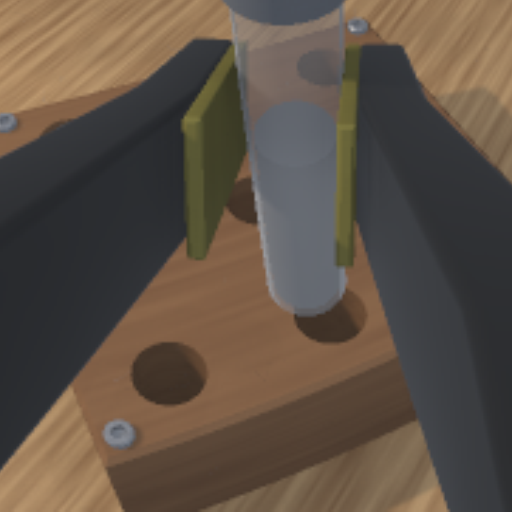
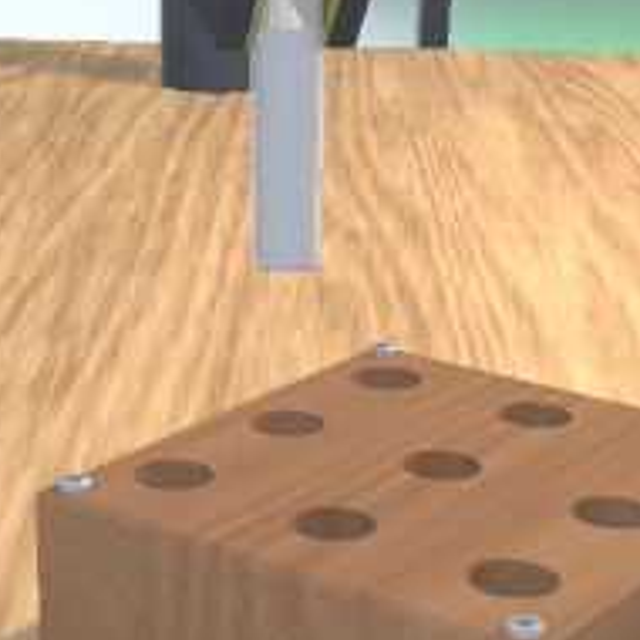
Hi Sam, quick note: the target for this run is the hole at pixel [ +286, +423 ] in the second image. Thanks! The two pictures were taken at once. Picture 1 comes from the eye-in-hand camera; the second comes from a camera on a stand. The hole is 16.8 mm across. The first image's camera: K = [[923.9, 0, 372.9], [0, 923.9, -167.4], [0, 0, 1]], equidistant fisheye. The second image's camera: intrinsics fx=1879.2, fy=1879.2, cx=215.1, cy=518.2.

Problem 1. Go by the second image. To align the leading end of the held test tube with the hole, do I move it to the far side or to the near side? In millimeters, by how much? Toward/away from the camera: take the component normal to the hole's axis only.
14.4 mm to the near side
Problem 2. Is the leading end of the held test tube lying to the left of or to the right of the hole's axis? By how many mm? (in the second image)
1.2 mm left
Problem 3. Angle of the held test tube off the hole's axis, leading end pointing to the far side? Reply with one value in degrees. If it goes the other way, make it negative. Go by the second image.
-8
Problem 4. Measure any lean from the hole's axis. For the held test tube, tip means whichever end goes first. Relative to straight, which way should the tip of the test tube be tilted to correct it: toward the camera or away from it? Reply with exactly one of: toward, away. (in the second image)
away
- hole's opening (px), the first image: [330, 314]
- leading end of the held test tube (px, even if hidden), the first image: [307, 284]
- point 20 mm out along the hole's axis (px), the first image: [333, 263]
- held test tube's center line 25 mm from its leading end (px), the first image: [301, 219]
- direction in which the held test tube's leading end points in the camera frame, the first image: [-0.02, 0.82, 0.57]
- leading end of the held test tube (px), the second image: [285, 267]
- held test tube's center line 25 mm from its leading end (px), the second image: [286, 151]
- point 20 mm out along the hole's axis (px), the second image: [289, 335]
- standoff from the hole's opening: 30.8 mm
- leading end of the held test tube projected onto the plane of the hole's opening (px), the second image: [282, 400]
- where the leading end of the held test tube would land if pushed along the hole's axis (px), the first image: [305, 361]
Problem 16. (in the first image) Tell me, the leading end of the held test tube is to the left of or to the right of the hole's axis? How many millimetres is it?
5.1 mm left
